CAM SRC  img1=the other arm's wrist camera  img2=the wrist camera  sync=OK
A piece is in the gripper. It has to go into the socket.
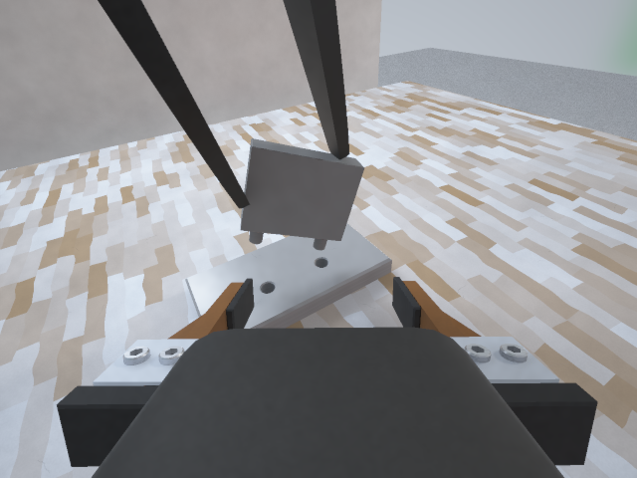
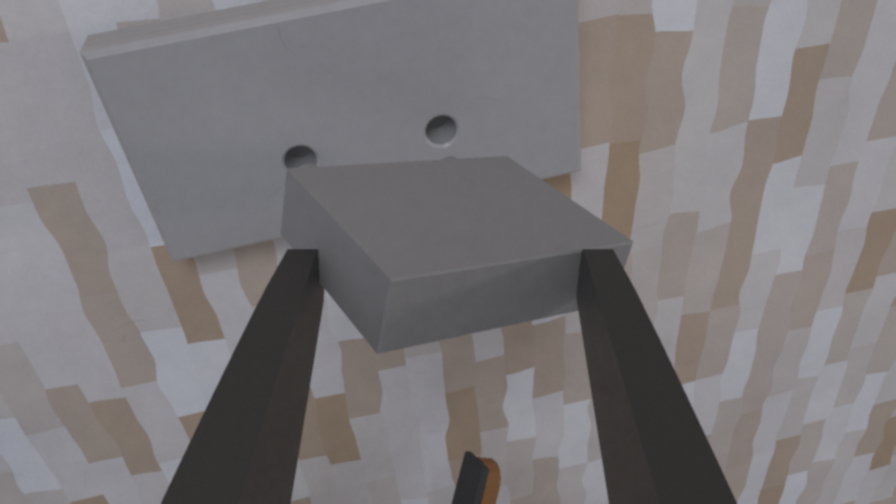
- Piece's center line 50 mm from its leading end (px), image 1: (304, 169)
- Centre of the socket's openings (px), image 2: (371, 146)
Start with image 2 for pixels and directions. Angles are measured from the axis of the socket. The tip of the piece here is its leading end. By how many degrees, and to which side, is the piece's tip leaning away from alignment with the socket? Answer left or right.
20 degrees, left
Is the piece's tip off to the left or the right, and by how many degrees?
The left, 20°
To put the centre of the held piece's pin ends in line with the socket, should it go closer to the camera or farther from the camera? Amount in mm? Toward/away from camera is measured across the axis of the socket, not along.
Farther, 4.6 mm
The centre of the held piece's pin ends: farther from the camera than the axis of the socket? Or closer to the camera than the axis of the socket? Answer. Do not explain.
Closer
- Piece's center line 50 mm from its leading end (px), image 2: (490, 270)
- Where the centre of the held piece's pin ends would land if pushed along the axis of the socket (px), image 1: (292, 270)
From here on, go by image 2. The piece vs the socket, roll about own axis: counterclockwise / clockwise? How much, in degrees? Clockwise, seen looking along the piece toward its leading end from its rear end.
Clockwise, 20°
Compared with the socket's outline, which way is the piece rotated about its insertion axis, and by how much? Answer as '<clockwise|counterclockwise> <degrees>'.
clockwise 20
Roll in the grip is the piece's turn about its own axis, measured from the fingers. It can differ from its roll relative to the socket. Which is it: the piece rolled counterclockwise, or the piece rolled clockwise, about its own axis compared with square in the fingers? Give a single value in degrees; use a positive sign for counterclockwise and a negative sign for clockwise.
-13
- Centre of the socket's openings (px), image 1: (295, 274)
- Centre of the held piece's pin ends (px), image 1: (288, 244)
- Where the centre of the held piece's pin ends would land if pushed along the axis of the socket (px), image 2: (368, 132)
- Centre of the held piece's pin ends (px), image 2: (380, 173)
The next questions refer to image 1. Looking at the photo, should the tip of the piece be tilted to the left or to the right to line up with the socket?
To the right.
